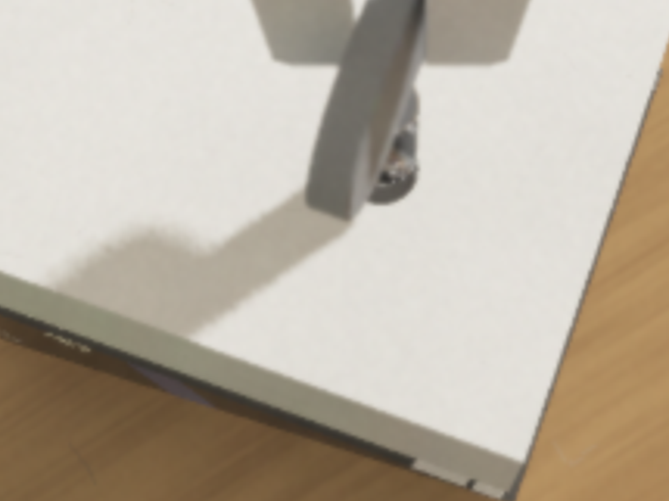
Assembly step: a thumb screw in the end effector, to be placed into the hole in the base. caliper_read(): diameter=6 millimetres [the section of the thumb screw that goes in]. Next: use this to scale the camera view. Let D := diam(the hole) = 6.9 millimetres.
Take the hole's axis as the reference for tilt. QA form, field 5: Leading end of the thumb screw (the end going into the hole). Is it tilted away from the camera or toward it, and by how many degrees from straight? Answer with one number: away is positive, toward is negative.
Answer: -2°
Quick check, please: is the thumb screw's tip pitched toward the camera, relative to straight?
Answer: Yes
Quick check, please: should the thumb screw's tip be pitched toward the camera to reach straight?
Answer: No
